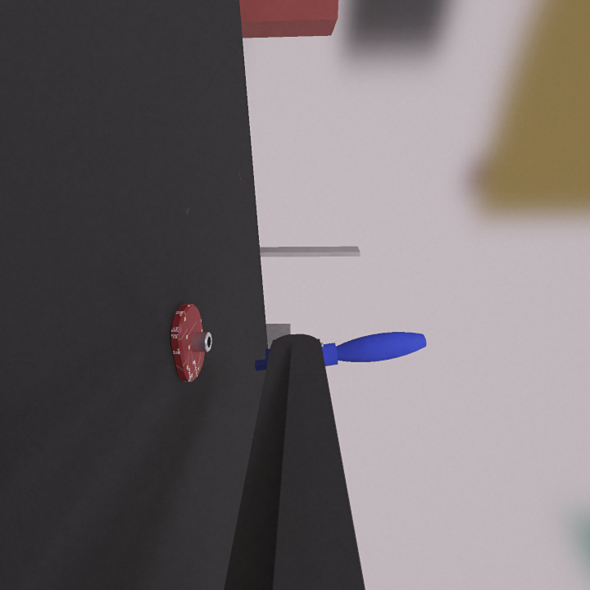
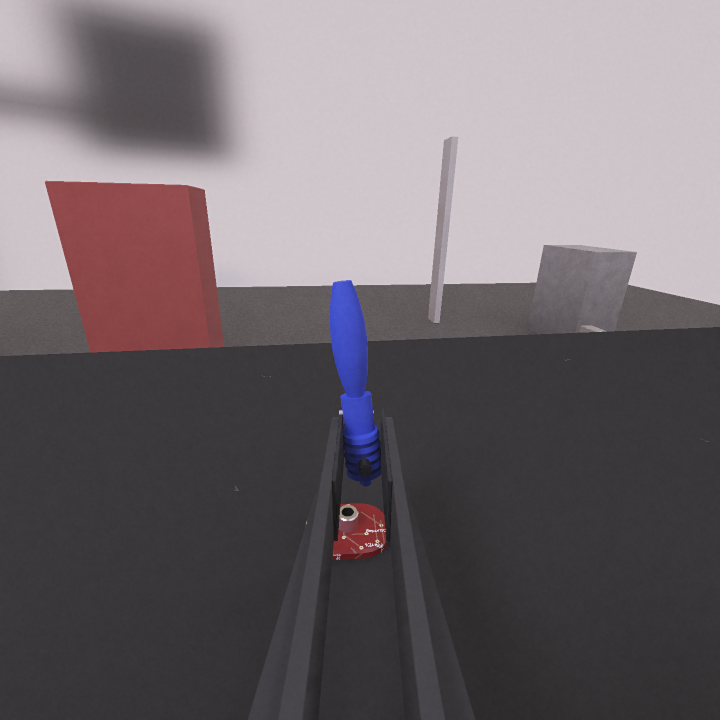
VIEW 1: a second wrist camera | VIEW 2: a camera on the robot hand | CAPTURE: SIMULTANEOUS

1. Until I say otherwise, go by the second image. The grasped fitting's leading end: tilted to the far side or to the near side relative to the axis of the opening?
near side
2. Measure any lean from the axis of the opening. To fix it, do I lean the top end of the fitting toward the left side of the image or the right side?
Right side
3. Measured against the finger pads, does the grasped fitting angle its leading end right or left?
right
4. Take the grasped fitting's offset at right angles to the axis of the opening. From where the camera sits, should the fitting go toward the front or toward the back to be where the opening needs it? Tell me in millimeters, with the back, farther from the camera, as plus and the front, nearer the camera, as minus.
+7.4 mm
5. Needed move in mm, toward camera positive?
-7.4 mm
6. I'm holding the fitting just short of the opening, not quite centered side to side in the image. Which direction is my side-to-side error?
Rightward.
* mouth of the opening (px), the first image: (209, 341)
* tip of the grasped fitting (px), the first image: (255, 365)
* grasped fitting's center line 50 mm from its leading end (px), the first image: (383, 346)
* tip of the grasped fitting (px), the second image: (366, 482)
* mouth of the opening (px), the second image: (347, 511)
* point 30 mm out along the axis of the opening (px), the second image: (348, 443)
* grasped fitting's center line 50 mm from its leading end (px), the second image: (348, 335)
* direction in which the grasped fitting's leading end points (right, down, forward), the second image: [0.11, 0.95, 0.29]
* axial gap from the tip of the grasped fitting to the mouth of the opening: 19.6 mm
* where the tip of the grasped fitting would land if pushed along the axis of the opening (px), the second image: (364, 528)
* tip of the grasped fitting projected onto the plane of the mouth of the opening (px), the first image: (205, 365)
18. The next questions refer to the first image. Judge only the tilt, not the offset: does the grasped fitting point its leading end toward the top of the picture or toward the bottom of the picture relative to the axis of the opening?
down
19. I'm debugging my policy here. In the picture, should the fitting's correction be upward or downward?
Upward
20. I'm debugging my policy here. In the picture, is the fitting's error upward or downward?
Downward
